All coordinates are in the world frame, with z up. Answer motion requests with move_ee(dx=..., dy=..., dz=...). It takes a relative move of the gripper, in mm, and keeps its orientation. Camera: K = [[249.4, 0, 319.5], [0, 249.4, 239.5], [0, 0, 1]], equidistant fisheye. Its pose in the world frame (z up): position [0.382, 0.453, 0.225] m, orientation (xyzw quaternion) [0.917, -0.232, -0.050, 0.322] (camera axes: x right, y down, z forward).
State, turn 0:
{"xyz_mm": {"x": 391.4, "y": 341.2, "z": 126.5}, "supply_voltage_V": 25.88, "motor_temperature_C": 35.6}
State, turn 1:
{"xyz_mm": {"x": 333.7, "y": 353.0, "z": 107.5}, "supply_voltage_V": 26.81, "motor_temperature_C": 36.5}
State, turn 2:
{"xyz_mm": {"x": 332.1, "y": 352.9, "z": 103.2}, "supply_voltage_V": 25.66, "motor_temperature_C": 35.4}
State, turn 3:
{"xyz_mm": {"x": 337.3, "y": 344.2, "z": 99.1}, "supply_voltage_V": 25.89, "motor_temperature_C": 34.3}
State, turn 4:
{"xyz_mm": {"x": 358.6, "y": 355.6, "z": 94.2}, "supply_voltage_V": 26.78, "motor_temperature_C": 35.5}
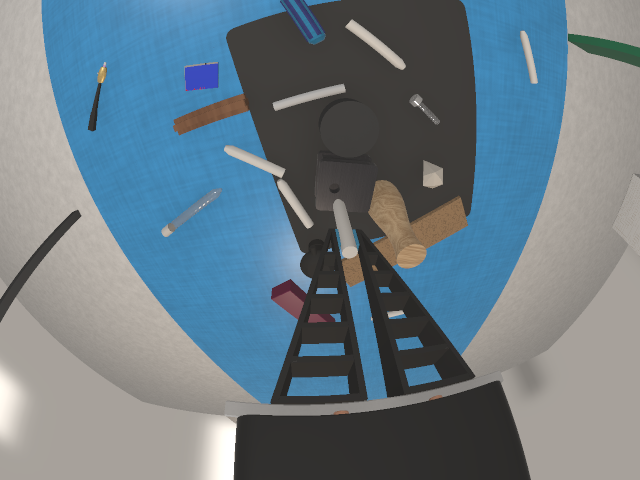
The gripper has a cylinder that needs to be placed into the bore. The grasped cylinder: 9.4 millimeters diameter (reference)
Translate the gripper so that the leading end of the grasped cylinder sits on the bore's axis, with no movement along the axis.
move_ee(dx=0.0, dy=0.0, dz=0.0)
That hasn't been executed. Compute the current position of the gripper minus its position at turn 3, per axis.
{"x": 21.3, "y": 11.4, "z": -4.9}
